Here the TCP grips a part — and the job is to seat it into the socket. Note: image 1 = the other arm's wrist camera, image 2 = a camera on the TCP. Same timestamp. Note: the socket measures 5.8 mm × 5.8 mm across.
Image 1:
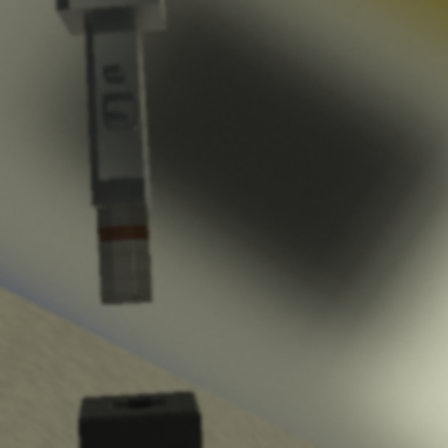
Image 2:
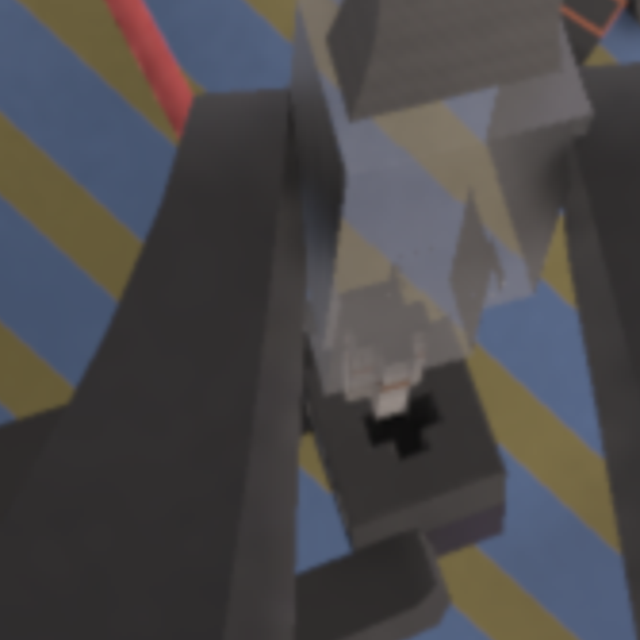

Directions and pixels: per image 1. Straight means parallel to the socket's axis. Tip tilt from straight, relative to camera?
5° toward the camera.
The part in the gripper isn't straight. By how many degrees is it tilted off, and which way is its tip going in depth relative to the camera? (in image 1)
5°, tip toward the camera
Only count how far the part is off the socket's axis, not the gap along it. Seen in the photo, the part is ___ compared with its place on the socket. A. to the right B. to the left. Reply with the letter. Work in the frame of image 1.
B
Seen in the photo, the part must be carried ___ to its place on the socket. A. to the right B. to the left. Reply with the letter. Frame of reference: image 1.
A
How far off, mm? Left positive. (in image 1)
1 mm
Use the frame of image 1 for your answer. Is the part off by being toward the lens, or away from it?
Toward the lens, 1 mm.
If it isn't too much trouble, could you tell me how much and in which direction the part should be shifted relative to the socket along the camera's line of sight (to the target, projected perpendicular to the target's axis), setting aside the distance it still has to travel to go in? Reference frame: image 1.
1 mm away from the camera
